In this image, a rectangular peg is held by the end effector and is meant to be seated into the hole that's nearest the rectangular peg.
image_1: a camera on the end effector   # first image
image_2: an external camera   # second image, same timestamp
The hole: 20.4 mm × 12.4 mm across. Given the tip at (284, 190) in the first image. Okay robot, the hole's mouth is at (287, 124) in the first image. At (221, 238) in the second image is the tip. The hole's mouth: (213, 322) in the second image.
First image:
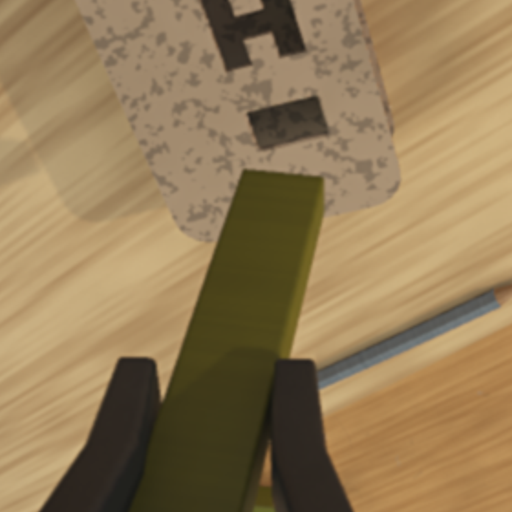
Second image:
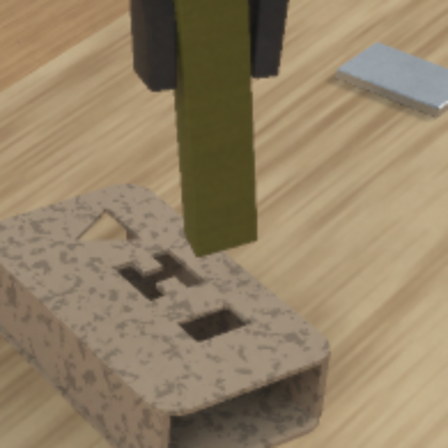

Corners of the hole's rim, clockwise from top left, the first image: (244, 113), (317, 95), (329, 134), (258, 151)
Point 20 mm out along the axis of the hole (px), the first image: (285, 164)
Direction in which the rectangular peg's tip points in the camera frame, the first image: [0.17, -0.70, 0.70]
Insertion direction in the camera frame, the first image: [0.00, -0.63, 0.78]
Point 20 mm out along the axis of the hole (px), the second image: (218, 269)
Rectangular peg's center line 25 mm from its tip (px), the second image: (217, 174)
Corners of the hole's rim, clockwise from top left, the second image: (175, 321), (228, 302), (250, 322), (198, 341)
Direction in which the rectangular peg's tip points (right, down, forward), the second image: [0.11, 0.62, 0.77]
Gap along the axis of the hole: 31 mm
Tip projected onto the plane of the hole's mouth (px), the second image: (213, 321)
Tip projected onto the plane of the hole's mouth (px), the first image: (287, 123)
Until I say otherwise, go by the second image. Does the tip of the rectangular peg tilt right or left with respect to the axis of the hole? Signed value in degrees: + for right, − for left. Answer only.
6
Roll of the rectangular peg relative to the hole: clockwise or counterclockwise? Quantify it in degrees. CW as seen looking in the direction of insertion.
16° clockwise
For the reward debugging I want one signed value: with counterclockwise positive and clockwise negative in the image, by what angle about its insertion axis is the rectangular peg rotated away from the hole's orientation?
-16°
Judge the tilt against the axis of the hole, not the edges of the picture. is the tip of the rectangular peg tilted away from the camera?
yes
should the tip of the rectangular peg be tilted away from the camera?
no
